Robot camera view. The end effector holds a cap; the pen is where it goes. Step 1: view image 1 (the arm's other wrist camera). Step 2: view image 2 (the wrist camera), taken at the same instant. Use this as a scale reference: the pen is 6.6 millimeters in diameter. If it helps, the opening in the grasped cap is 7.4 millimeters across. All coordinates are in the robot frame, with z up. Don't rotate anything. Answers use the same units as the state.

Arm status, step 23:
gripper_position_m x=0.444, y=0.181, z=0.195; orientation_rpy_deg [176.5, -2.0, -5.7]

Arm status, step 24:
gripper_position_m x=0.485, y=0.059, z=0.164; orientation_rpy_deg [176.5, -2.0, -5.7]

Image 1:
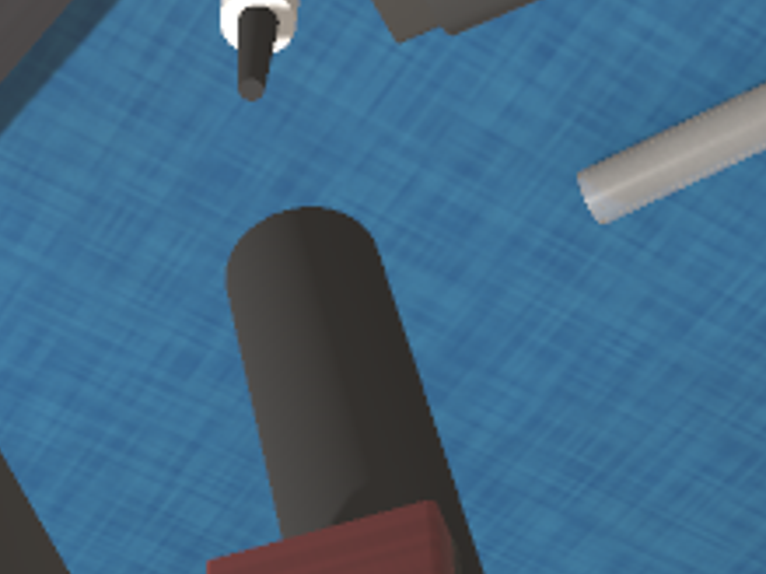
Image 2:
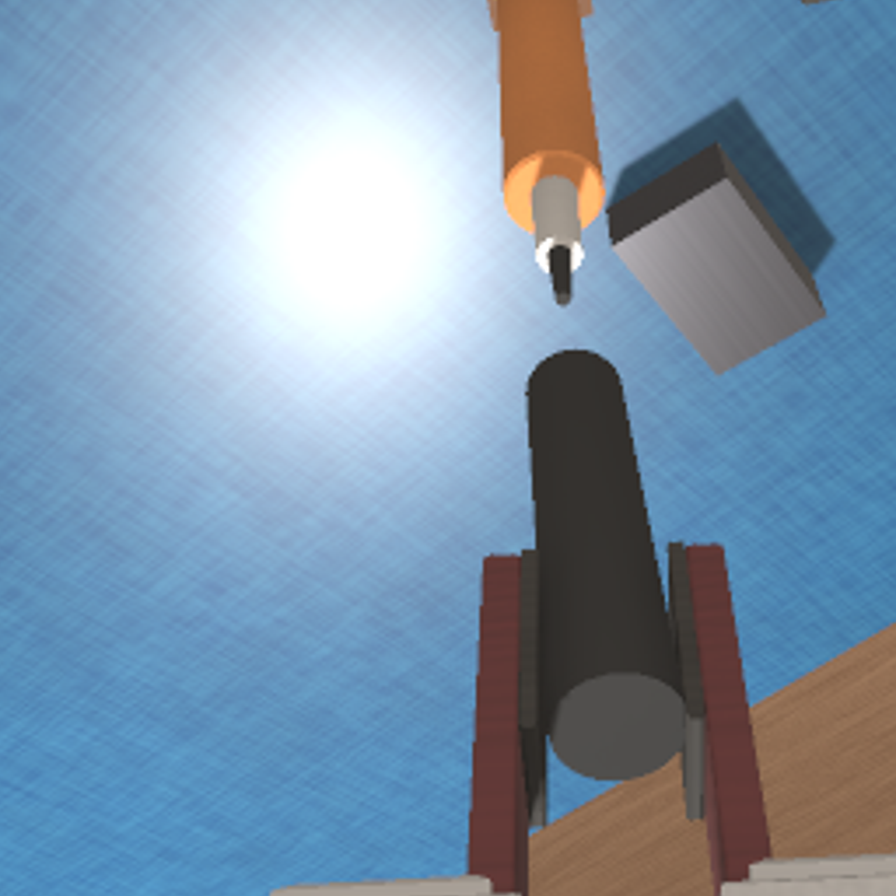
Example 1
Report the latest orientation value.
[176.5, -2.0, -5.7]
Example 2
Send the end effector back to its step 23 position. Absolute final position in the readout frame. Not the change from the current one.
x=0.444, y=0.181, z=0.195
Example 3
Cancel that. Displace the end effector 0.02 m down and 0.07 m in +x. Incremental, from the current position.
x=0.070, y=0.000, z=-0.020
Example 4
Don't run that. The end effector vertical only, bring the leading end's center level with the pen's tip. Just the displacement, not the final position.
x=0.000, y=0.000, z=-0.024
